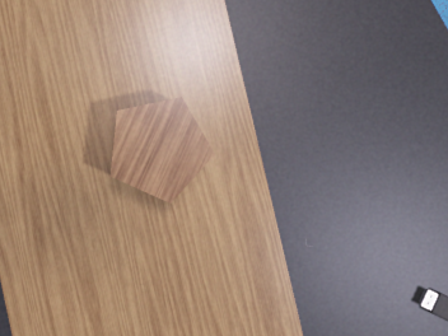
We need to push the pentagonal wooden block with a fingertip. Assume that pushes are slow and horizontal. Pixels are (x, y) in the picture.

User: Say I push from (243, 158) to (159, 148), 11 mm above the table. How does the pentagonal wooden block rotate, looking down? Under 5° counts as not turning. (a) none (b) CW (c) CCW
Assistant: a

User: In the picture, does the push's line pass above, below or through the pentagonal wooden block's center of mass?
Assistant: Through it

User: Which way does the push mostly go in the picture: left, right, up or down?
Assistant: left
